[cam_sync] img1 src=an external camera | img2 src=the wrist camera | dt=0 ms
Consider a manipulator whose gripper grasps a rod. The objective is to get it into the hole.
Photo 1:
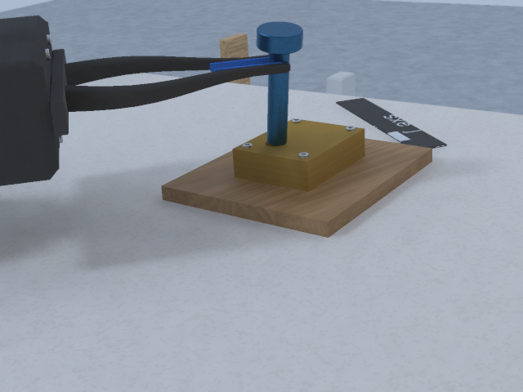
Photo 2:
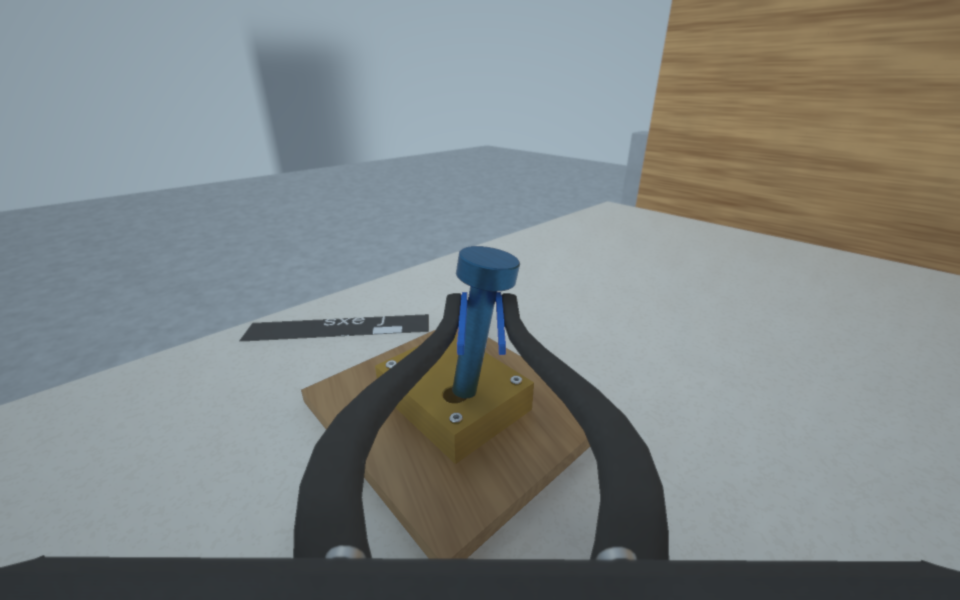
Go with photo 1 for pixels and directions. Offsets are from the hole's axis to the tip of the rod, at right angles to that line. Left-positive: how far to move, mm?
1 mm
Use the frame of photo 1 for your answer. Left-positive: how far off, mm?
-1 mm
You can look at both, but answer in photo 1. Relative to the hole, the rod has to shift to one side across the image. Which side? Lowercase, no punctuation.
left
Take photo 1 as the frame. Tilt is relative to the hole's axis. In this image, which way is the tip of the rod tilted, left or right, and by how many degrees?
Left, 4 degrees
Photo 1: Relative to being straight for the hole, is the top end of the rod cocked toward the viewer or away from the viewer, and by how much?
Toward the viewer, 9°
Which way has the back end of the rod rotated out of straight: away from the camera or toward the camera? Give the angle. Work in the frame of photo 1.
Toward the camera, 9°
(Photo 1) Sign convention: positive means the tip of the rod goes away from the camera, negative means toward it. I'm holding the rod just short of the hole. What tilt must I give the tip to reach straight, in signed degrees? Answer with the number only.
-9
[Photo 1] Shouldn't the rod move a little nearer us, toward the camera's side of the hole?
No
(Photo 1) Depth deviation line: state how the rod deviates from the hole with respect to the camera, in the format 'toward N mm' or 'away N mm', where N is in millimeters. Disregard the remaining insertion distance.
toward 4 mm
